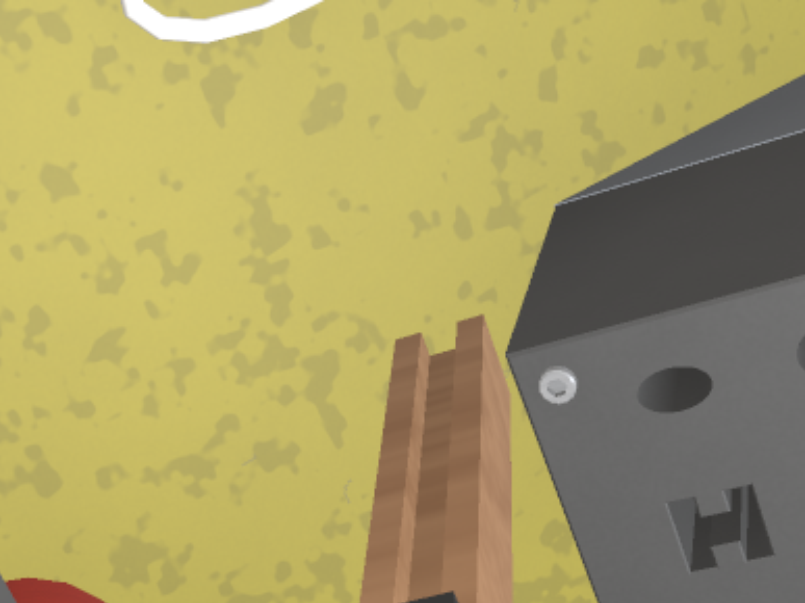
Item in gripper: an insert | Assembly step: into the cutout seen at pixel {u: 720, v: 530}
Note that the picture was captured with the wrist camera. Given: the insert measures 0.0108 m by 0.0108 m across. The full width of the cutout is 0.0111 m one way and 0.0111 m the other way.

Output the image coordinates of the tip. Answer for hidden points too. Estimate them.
(453, 364)

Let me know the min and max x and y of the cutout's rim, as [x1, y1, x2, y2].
[669, 488, 770, 570]

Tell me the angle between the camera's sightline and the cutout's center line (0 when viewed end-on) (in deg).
31

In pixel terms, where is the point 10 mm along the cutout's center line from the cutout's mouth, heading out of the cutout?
(717, 571)

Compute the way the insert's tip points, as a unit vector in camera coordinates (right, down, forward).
[0.08, -0.52, 0.85]

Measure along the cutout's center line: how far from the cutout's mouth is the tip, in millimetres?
15.5 mm

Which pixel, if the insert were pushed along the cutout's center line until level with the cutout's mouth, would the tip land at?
(474, 312)

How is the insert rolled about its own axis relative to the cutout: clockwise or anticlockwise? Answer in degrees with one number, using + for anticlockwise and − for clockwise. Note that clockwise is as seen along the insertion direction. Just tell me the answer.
-2

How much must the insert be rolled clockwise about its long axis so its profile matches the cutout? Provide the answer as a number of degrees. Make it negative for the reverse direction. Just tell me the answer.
-2

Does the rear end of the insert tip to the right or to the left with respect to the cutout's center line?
right

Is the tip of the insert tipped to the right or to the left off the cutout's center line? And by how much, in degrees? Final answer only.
8 deg left

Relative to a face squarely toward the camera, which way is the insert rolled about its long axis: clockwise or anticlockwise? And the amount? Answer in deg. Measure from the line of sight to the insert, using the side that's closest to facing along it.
21 deg anticlockwise

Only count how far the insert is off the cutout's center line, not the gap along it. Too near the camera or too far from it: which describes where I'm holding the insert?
Too near the camera.
